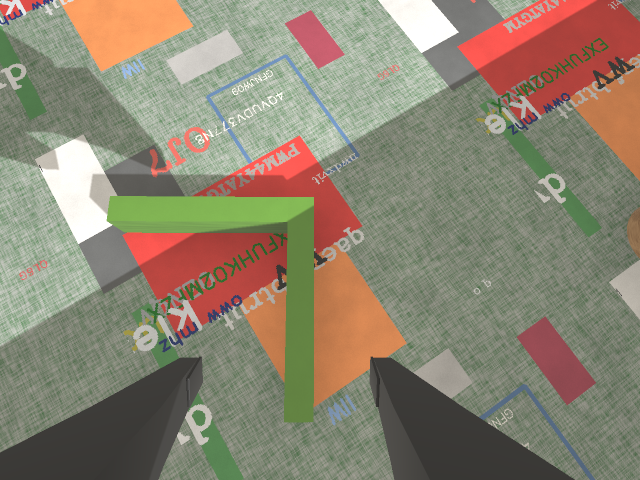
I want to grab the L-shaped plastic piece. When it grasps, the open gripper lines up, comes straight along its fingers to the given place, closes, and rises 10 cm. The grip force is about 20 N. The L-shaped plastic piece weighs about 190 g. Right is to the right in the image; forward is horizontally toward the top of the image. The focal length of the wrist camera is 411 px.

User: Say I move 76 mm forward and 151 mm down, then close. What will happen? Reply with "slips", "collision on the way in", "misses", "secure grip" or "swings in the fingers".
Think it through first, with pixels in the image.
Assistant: Open fingertips: [257, 262] and [341, 263]
Their height above the table: 15 mm
Way in: clear.
The fingers overlap it by 22 mm from their tips.
Width at the pads: 20 mm
Once gripped, the pads press on it head-on.
Weight: about 190 g
Center of mass: [254, 262]
The pads can hold that.
Answer: secure grip

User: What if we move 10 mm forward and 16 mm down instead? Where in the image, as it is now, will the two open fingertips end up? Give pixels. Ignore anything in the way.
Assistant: [212, 344] and [363, 344]

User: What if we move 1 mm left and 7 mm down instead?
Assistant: [203, 368] and [364, 368]

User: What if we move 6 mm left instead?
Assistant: [187, 369] and [354, 369]

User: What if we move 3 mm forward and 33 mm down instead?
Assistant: [219, 359] and [359, 360]
